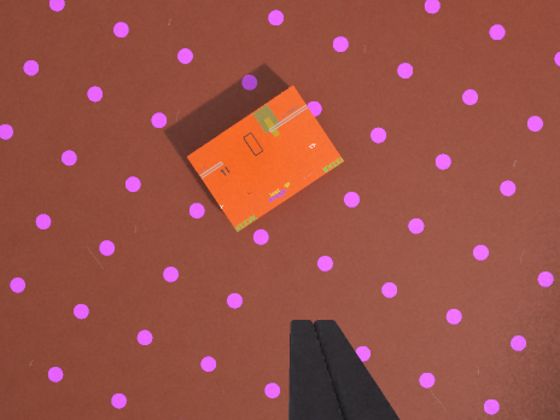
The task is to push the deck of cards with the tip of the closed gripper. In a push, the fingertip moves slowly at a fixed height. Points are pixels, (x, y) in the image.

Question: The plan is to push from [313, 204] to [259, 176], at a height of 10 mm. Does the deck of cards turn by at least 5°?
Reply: Yes.

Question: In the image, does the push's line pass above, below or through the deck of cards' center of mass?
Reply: Below it

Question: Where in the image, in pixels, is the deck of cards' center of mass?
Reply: [264, 157]
